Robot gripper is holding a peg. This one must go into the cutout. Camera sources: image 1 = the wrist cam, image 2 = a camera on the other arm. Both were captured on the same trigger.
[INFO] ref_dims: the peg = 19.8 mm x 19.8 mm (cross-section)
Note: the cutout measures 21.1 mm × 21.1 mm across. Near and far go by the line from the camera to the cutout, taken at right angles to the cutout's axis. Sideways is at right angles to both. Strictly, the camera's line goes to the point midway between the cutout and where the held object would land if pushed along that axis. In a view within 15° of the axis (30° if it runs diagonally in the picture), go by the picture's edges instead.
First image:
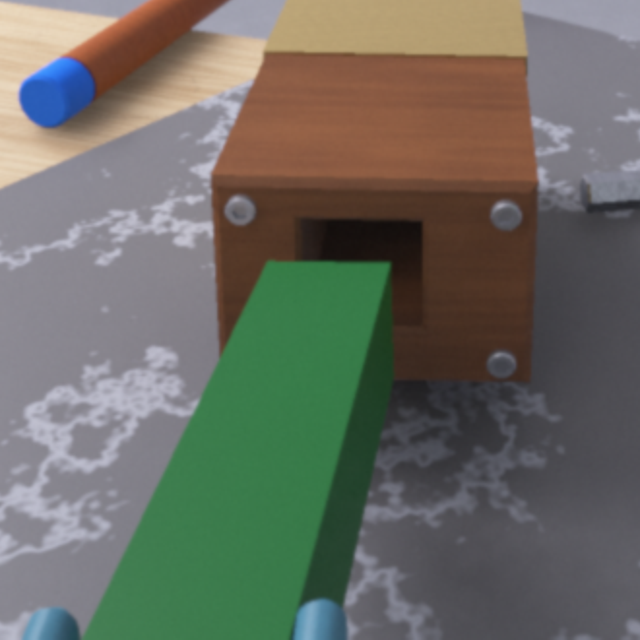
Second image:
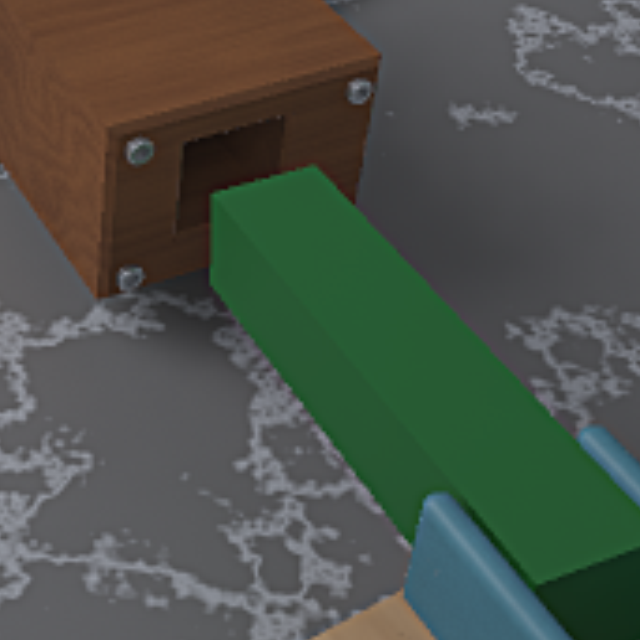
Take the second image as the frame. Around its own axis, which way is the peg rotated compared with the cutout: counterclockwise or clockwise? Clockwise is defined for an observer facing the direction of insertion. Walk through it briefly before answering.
Across its tip, its midline runs from (210, 239) to (312, 210)
Matched to the cutout, that would run from (210, 237) to (312, 212)
So it's rolled about 2° counterclockwise
Answer: counterclockwise
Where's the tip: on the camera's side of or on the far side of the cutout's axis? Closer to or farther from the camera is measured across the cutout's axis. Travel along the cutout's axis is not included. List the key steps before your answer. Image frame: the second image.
The second image: tip at (262, 224), cutout at (233, 177)
The first image: tip at (331, 318), cutout at (361, 276)
Let g be the gap along the axis, d the offset away from the second image's camera, and s the offset to the right in the second image
s ≈ -1.7 mm
In the second image it looks 9.5 mm out along the axis: 0.77 g + 0.64 d = 9.5
In the first image it looks -3.7 mm across the axis (right is positive): 0.69 d + 0.72 s = -3.7
Solving: g = 15.3 mm, d = -3.6 mm
Answer: camera's side
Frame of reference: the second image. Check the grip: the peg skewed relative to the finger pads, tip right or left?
right
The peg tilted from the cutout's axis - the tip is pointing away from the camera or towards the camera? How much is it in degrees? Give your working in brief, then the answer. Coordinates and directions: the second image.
If it were straight, the peg would be seen about 52° from end-on
It's seen about 46° from end-on
Its rear end leans 52 - 46 = 6° towards the camera, so its tip points away from the camera
Answer: 6° away
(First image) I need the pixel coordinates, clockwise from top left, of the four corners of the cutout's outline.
(299, 221), (422, 223), (422, 330), (302, 327)
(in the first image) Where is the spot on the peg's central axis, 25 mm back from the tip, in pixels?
(299, 413)
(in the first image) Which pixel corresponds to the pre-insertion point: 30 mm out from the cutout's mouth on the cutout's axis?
(343, 389)
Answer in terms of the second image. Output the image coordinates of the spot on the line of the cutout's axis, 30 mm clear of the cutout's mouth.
(324, 281)
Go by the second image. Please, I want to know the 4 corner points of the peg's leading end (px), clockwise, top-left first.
(211, 193), (315, 164), (310, 254), (210, 284)
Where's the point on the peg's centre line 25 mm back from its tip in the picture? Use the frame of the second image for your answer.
(336, 311)
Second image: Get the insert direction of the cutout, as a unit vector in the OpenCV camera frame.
[-0.41, -0.51, 0.76]
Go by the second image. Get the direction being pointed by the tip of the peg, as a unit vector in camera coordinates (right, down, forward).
[-0.35, -0.46, 0.82]
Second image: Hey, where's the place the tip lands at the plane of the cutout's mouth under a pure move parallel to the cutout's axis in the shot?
(217, 173)
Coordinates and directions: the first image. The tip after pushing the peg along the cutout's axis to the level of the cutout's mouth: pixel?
(341, 265)
